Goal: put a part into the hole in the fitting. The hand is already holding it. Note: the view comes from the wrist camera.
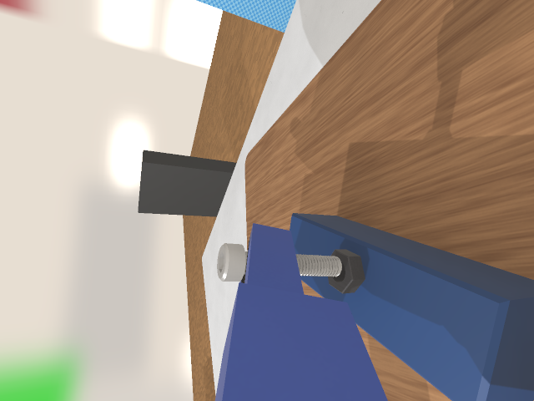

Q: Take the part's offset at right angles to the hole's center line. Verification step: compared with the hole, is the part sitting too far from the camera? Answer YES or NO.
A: NO
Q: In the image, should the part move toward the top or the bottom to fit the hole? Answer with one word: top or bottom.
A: bottom
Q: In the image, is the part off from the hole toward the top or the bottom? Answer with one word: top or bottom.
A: top
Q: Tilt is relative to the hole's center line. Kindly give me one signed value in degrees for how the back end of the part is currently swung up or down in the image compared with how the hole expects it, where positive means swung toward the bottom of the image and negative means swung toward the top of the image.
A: -3°
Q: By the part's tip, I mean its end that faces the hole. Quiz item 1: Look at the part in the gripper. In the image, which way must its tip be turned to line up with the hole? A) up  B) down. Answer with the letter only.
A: A
